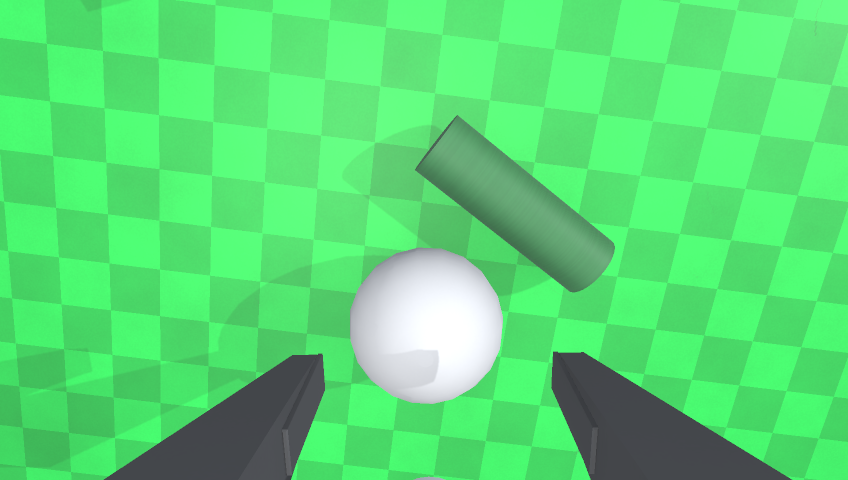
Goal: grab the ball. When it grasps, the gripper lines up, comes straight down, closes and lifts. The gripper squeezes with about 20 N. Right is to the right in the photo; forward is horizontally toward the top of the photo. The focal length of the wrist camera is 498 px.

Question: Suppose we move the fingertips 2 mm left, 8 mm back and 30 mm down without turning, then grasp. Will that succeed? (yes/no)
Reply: no
